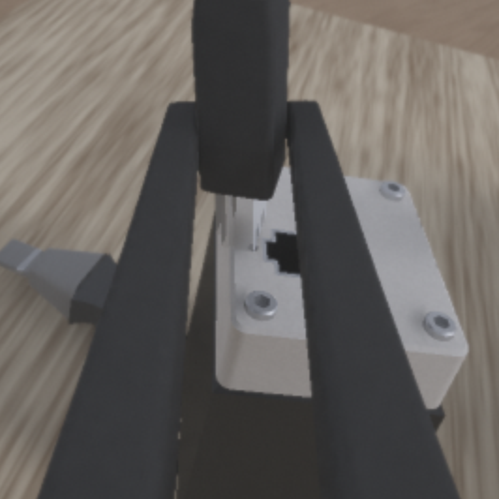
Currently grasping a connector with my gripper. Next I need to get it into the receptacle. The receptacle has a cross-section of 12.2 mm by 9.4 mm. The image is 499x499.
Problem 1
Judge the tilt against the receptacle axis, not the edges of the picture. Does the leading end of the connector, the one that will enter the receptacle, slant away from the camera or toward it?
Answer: away

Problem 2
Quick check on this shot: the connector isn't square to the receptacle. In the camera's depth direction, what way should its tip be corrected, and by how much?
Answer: Toward the camera, 4°

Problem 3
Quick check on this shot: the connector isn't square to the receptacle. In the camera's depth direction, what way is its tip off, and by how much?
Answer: Away from the camera, 4°

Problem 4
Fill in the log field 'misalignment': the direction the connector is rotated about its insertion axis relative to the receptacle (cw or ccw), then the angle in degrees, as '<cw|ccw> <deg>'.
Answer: cw 16

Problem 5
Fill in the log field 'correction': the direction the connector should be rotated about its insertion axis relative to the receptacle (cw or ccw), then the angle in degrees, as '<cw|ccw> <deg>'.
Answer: ccw 16

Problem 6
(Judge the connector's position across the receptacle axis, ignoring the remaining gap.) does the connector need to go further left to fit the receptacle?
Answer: no

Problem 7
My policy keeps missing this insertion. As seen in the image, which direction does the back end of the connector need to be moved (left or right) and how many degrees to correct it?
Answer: Right, 11 degrees
